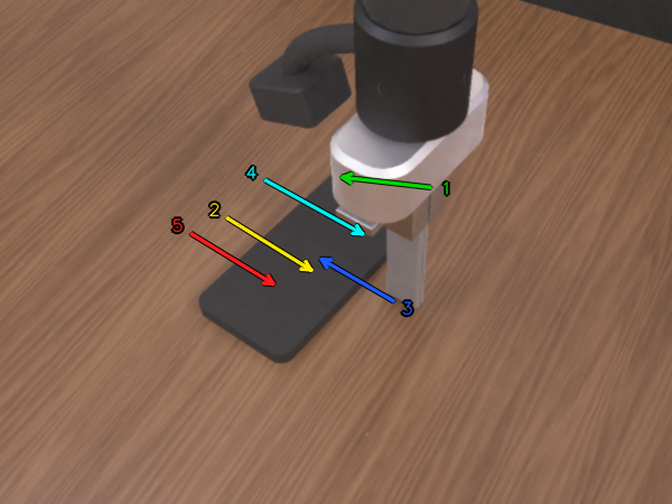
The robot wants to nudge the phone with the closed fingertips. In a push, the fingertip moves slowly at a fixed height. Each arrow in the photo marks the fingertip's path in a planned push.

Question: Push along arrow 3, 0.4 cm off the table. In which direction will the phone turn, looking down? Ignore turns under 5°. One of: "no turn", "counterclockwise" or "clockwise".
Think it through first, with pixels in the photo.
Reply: The push goes from (393, 301) to (321, 259).
In the photo, it goes mostly left.
The center of mass is at (315, 257).
The push's line passes through the center of mass.
Pushing left, through the center of mass, slides it with almost no turn.
Answer: no turn
